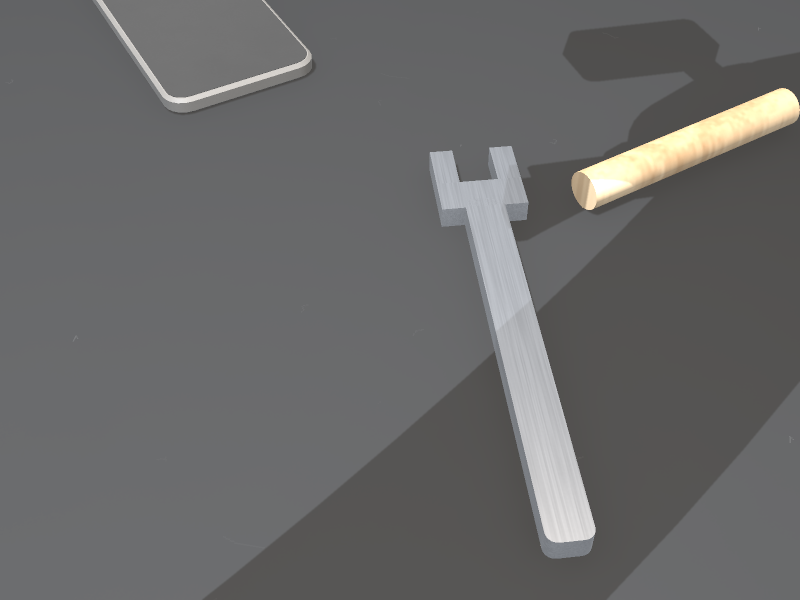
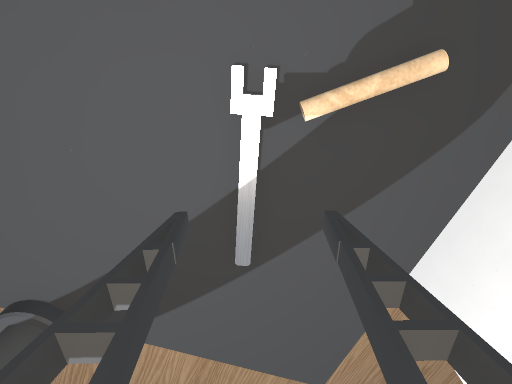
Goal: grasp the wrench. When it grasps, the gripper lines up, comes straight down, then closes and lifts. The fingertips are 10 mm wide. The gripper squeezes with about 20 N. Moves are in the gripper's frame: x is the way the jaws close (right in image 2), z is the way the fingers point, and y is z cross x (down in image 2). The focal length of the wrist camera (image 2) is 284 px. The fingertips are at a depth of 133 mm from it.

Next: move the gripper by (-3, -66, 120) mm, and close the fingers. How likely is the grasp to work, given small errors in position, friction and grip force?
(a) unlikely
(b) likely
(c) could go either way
c
